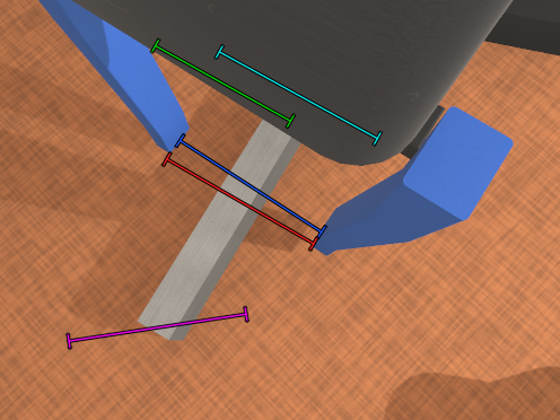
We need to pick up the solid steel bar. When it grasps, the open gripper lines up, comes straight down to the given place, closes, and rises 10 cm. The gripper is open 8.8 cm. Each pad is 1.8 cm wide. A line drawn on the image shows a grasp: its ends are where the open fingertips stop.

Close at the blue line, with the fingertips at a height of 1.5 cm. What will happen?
It's held firmly, and lifts cleanly.
